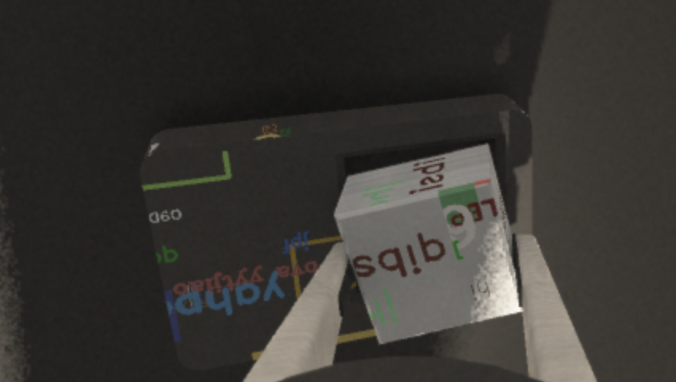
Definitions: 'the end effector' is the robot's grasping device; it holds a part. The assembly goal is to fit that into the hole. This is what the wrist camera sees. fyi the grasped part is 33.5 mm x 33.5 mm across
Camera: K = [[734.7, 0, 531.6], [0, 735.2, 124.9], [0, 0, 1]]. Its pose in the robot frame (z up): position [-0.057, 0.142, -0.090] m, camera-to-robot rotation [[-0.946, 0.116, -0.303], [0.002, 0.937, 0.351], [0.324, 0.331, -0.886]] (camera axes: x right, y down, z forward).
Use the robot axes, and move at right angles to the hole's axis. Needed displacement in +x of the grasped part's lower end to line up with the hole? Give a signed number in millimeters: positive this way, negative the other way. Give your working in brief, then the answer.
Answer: Move right ≈ -1.9 mm, along [-0.95, -0.32, 0.00]
Move away from the camera ≈ 1.6 mm, along [-0.32, 0.95, 0.00]
x: -1.9 × -0.95 + 1.6 × -0.32 = 1.3 mm
=> 1.3
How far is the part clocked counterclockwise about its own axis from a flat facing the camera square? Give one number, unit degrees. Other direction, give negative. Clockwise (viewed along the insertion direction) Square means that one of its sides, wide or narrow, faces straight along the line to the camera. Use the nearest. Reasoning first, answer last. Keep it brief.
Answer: Across its leading end, its midline runs from [373, 234] to [500, 205]
Square to the camera, that would run from [370, 215] to [501, 224]
So it's rolled about 19° counterclockwise
=> 19
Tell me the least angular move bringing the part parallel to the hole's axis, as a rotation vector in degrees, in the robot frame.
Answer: [0, -14, 0]
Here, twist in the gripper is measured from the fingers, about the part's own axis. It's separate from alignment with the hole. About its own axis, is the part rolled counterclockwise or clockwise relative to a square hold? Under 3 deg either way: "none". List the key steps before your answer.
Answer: Across its leading end, its midline runs from [373, 234] to [500, 205]
Square in the fingers, that would run from [370, 222] to [501, 217]
So it's rolled about 12° counterclockwise
=> counterclockwise
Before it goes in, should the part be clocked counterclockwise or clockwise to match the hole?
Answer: clockwise
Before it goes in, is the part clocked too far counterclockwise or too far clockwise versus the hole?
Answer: counterclockwise
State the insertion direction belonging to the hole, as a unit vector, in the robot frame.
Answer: [0.00, 0.00, -1.00]
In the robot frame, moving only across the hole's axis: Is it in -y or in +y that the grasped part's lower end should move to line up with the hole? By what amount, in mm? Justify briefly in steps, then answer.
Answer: Move right ≈ -1.9 mm, along [-0.95, -0.32, 0.00]
Move away from the camera ≈ 1.6 mm, along [-0.32, 0.95, 0.00]
y: -1.9 × -0.32 + 1.6 × 0.95 = 2.1 mm
=> 2.1 mm +y
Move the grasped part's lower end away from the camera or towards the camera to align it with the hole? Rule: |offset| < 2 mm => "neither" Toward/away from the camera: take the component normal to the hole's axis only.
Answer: neither
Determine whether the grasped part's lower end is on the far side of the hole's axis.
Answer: no
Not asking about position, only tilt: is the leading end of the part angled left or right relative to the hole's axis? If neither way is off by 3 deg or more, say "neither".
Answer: right
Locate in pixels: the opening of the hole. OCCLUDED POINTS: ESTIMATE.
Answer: [427, 219]
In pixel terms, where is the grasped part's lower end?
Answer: [436, 220]
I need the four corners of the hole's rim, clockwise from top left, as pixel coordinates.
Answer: [344, 160], [497, 141], [500, 271], [358, 297]
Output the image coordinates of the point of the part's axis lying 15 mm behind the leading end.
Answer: [434, 251]
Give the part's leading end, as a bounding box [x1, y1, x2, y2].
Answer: [353, 146, 514, 289]
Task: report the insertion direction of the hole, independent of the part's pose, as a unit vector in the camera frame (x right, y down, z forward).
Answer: [-0.32, -0.33, 0.89]
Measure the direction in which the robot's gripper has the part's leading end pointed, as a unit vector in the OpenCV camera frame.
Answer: [-0.08, -0.35, 0.93]
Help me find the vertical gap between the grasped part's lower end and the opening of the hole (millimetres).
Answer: 5.1
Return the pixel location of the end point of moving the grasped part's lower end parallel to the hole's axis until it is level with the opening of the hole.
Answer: [432, 211]
